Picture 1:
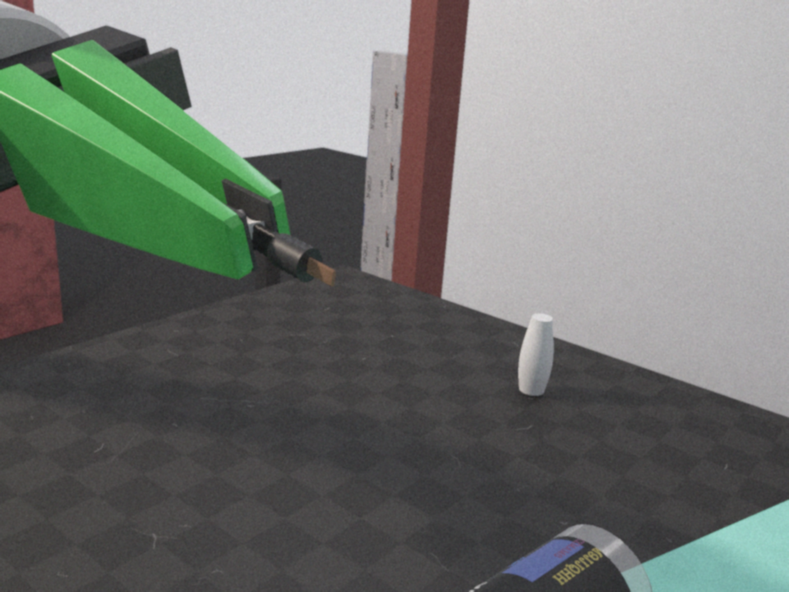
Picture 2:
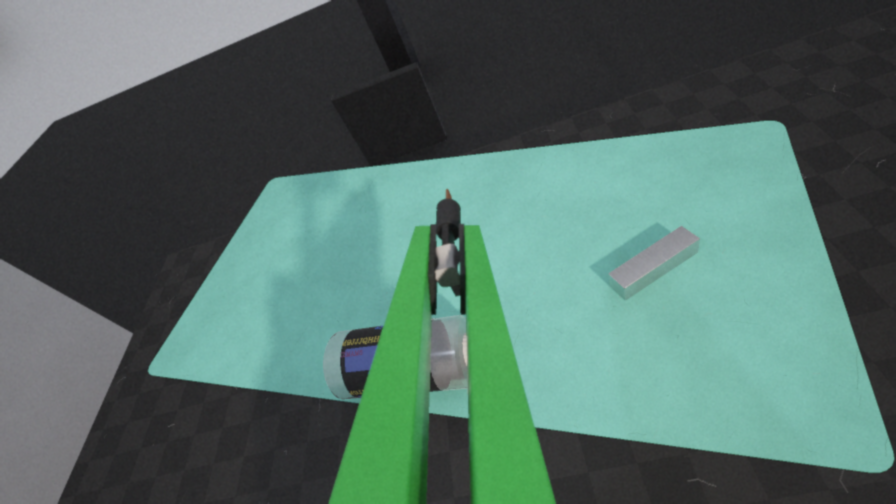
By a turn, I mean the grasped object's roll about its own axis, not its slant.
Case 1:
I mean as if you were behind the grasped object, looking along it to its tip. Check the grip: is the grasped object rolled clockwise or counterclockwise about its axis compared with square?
Counterclockwise

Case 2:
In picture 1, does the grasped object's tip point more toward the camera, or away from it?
Toward
